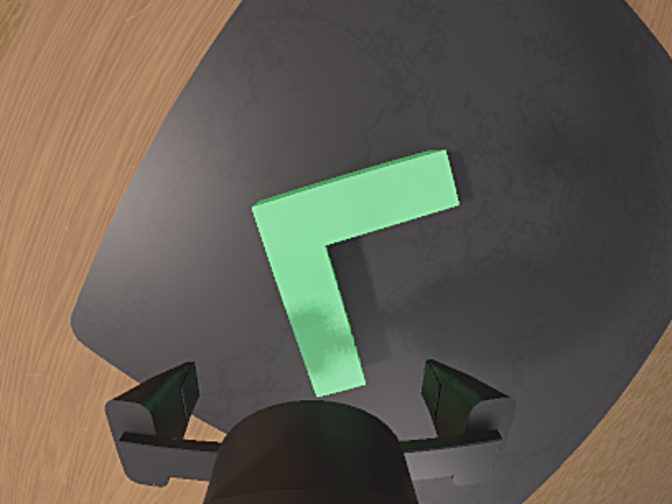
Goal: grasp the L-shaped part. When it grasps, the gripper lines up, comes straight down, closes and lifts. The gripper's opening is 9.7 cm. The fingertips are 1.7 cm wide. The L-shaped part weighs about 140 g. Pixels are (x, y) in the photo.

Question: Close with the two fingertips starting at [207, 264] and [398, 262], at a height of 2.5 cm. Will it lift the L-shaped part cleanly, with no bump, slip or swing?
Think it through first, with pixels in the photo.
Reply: Way in: clear.
The fingers overlap it by 0.5 cm from their tips.
Width at the pads: 3.3 cm
Once gripped, the pads press on it head-on.
Weight: about 140 g
Center of mass: [338, 255], 2.1 cm horizontally from the middle of where it's gripped
The pads can hold that.
Answer: Yes
